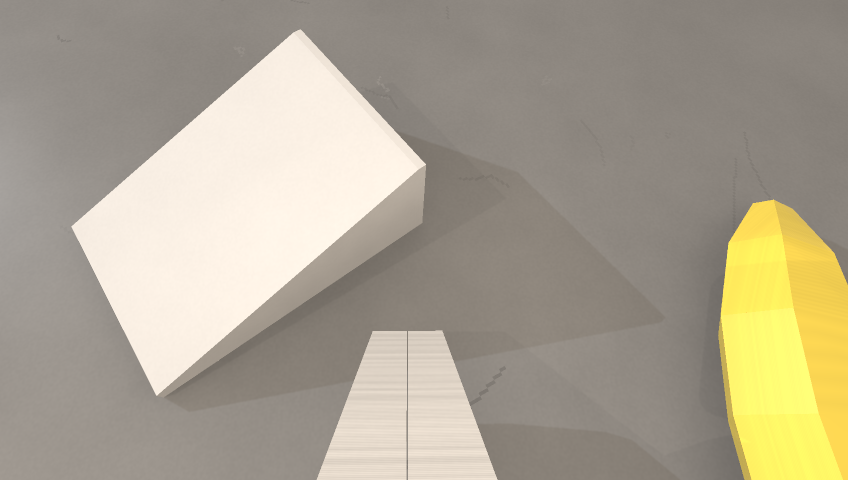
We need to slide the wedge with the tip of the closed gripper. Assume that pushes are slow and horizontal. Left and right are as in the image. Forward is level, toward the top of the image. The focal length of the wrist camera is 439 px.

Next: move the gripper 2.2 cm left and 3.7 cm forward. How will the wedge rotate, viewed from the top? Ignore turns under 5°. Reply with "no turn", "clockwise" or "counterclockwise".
counterclockwise

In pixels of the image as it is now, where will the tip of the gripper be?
(318, 198)

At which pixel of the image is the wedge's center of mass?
(277, 189)

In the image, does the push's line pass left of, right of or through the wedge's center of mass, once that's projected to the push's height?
Right of it
